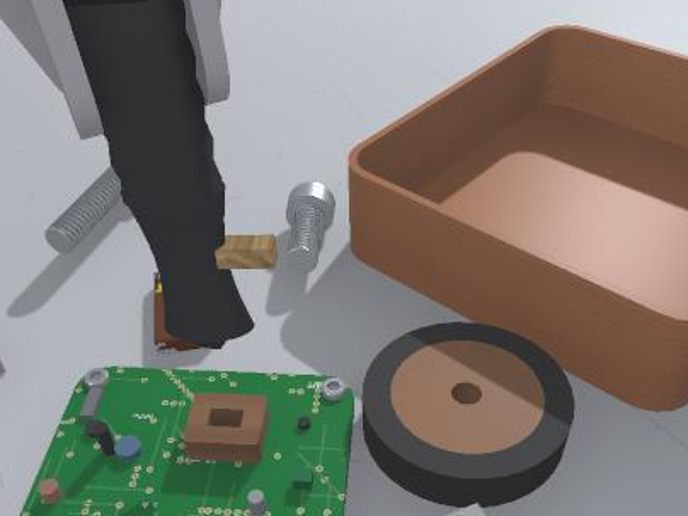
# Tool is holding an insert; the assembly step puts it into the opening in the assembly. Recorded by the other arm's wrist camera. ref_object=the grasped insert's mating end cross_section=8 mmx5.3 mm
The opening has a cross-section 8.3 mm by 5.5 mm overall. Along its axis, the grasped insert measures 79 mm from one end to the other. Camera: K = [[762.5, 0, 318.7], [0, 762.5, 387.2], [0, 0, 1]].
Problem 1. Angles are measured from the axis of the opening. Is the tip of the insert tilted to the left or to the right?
The tip is tilted to the right.

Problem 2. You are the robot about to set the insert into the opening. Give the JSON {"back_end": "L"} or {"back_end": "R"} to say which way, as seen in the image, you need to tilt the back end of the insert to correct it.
{"back_end": "R"}

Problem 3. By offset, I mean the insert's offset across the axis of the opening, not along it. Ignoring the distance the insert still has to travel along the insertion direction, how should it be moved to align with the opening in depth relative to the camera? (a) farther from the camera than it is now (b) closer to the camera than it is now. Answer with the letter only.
b

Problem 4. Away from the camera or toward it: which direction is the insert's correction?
Toward the camera.

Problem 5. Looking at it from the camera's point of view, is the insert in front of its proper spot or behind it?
behind

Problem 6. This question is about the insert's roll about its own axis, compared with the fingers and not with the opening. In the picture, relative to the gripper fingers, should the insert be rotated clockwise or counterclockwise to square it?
It should be rotated counterclockwise.
